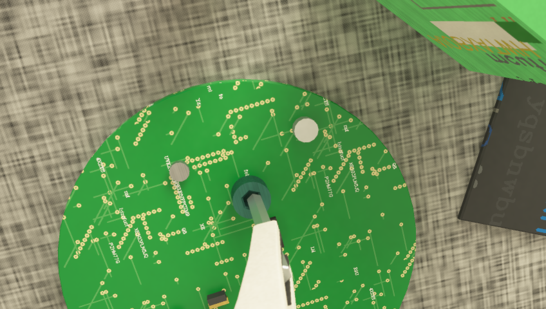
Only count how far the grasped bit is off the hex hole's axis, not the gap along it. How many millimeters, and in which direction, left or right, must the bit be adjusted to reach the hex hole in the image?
0.7 mm, left
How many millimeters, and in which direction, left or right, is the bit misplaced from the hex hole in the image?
0.7 mm, right
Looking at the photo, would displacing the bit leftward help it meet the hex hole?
Yes
